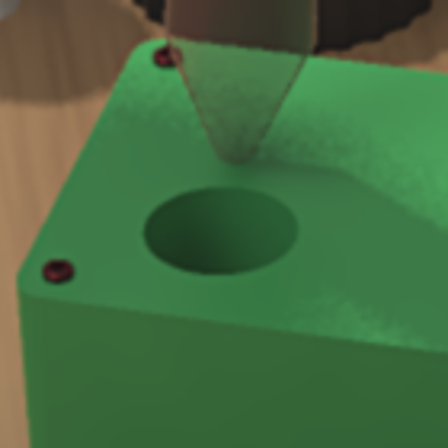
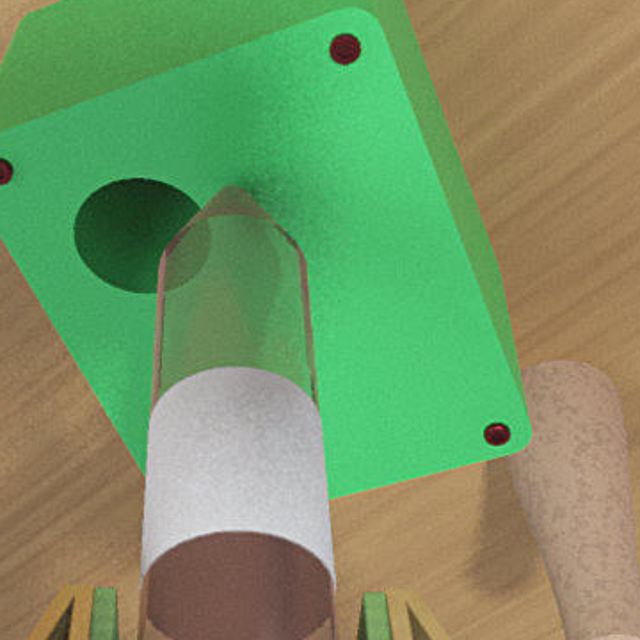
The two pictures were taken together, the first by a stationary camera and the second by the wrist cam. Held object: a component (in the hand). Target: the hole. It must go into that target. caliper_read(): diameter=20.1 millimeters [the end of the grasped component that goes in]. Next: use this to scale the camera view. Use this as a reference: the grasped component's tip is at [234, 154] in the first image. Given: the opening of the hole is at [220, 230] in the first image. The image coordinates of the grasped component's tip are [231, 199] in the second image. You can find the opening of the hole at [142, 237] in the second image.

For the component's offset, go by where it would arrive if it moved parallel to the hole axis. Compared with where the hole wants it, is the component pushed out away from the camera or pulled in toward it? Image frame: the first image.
Pushed out
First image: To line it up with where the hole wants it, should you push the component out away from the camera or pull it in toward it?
Pull in
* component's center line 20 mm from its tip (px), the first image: [240, 23]
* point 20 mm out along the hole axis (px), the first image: [215, 100]
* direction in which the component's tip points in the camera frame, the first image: [-0.05, 0.70, 0.71]
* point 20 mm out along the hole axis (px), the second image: [126, 317]
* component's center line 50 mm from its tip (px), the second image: [235, 443]
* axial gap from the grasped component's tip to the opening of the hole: 1.6 mm
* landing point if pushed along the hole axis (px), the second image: [232, 193]
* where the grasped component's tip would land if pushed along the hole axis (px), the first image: [234, 164]
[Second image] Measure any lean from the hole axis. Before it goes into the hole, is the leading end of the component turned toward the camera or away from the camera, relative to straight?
toward
